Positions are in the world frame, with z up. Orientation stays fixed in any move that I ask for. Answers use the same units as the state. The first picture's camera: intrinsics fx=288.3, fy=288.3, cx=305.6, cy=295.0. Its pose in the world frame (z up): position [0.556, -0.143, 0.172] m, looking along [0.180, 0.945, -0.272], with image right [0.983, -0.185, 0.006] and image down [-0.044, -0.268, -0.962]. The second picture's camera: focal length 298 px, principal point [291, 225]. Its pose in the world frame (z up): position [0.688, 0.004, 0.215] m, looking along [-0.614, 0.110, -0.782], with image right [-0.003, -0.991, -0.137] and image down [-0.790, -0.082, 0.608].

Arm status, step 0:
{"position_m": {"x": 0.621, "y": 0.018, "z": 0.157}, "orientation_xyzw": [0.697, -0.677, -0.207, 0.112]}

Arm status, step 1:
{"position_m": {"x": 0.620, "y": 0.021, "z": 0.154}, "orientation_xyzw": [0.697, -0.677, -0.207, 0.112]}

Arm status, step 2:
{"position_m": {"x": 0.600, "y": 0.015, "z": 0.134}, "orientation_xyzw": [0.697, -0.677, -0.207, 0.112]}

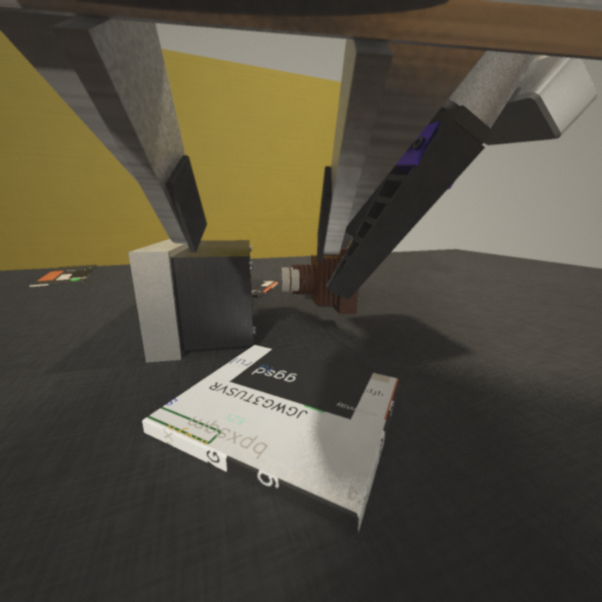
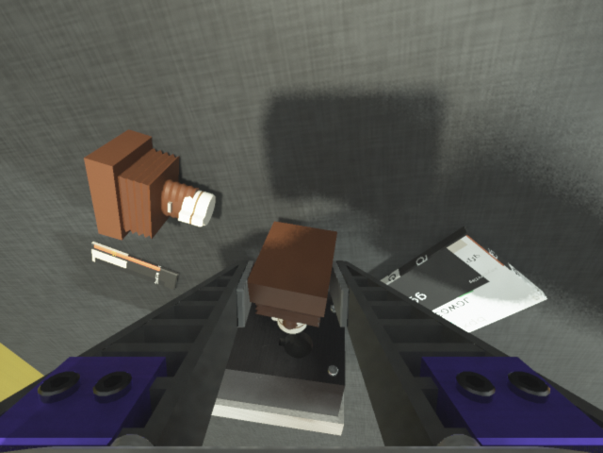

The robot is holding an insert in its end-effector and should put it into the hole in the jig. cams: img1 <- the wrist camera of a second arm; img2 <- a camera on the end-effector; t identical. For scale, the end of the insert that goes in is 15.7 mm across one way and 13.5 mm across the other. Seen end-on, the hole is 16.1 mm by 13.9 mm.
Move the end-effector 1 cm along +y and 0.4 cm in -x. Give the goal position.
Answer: {"x": 0.596, "y": 0.025, "z": 0.134}

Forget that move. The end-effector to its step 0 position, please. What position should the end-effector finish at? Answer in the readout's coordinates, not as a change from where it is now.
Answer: {"x": 0.621, "y": 0.018, "z": 0.157}
